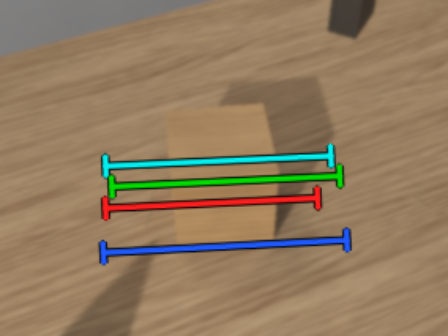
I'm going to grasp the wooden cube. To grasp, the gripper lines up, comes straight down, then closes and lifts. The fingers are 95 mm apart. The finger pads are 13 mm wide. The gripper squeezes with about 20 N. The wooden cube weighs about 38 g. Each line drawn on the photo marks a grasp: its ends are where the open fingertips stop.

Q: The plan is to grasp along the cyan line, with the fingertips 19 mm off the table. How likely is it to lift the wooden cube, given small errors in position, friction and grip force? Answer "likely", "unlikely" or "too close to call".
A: likely
